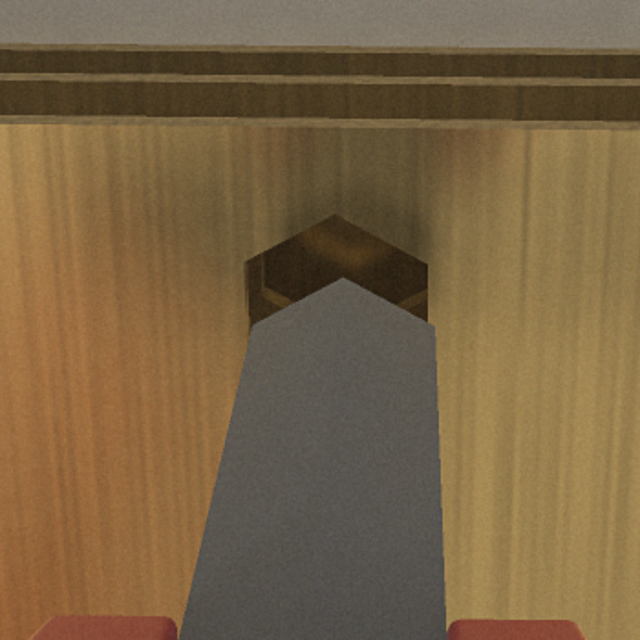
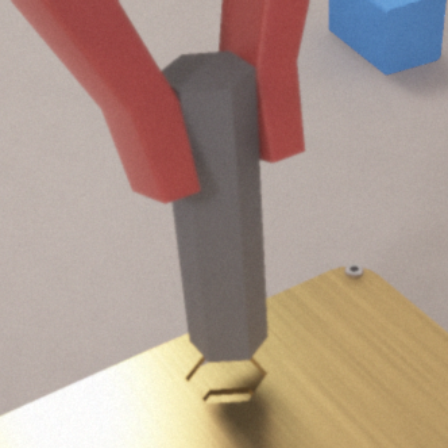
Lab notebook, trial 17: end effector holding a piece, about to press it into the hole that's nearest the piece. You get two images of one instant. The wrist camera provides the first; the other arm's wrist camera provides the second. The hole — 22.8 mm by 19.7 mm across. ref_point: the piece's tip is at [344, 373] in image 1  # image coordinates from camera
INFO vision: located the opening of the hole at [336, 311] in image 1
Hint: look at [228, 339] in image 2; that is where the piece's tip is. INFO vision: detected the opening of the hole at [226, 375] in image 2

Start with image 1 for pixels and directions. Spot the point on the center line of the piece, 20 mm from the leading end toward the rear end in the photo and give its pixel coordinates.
[334, 482]
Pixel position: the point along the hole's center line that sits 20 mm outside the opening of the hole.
[322, 407]
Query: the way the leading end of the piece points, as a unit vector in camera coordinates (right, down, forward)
[0.01, -0.30, 0.95]
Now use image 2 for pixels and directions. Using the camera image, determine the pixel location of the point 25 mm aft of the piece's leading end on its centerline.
[221, 260]
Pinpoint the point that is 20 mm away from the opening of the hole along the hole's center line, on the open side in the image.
[220, 320]
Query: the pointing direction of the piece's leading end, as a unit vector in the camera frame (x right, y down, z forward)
[0.07, 0.71, 0.70]
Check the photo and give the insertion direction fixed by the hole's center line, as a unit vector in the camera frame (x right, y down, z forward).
[0.07, 0.69, 0.72]
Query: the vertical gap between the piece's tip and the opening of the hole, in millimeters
12.9
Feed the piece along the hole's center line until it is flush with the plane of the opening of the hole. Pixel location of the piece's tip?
[231, 374]
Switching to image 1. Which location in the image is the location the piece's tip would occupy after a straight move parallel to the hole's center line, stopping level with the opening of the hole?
[351, 314]
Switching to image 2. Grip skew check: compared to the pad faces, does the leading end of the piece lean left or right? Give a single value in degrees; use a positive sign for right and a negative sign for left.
0.0
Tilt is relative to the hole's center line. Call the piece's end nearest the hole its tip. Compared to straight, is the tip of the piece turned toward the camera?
Yes
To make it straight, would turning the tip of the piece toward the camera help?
No
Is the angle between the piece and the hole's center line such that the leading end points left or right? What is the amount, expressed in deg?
0.0 deg
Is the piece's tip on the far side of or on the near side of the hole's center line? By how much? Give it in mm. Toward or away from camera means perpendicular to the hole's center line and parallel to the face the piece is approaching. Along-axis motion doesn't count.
0.5 mm to the far side
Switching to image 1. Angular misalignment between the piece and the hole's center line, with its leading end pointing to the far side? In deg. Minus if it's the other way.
1.8
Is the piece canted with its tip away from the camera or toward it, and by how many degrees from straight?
Tip away from the camera, 1.8°
